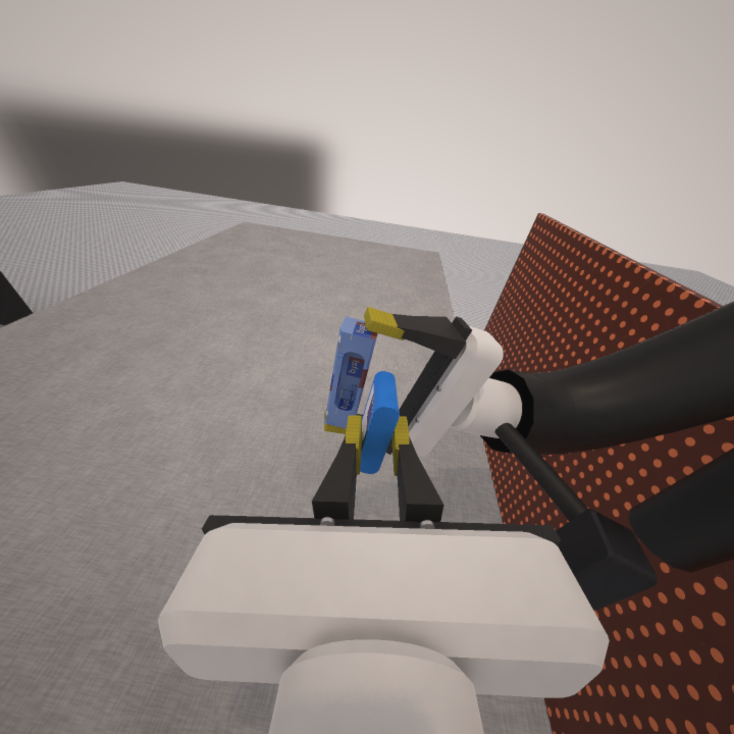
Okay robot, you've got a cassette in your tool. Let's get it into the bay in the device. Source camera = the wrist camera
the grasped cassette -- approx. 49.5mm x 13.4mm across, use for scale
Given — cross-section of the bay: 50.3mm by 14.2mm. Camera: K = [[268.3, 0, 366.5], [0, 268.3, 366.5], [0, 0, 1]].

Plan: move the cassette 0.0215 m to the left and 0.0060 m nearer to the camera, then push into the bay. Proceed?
No. Tilt the cassette's back end 4° to the left and 7° further from the camera, pivoting on its leading end. Then make that move, and guide it straight in.
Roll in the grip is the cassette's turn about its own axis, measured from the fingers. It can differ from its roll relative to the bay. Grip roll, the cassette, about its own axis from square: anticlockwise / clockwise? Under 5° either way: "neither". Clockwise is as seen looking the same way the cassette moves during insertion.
clockwise
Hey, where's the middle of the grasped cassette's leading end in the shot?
[376, 402]
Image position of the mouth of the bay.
[348, 383]
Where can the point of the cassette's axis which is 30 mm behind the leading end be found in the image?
[376, 433]
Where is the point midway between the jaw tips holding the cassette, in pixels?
[377, 428]
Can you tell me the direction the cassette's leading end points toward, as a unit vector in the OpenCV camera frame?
[0.04, -0.47, 0.88]
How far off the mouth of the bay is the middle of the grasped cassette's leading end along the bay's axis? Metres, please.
0.0057 m
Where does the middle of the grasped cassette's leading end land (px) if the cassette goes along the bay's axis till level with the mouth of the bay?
[377, 397]
